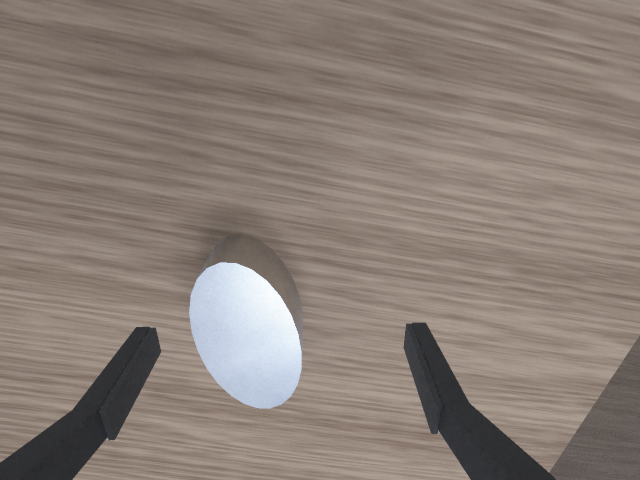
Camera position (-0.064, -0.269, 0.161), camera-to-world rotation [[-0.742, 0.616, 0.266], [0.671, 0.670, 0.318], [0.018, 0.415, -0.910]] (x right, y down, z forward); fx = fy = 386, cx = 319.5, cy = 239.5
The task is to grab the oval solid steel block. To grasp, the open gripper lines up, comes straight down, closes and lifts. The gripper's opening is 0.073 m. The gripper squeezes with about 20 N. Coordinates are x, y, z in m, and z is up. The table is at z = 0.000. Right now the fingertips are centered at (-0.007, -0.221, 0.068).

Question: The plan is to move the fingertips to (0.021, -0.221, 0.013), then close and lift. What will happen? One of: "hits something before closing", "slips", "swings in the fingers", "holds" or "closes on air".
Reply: holds
